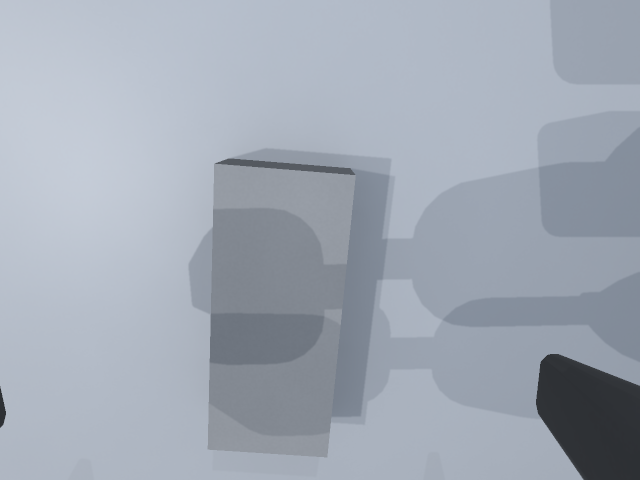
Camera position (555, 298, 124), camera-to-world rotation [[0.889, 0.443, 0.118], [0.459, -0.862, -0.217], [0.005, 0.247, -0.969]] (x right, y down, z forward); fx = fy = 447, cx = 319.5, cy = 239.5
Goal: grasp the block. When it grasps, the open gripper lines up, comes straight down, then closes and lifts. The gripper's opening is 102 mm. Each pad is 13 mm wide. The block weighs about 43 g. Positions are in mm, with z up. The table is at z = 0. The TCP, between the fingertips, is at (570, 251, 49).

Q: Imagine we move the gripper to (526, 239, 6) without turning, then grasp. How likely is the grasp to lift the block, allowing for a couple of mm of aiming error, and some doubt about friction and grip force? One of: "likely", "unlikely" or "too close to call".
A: unlikely

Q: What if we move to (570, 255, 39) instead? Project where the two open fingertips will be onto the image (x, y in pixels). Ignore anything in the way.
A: (40, 350) and (526, 341)
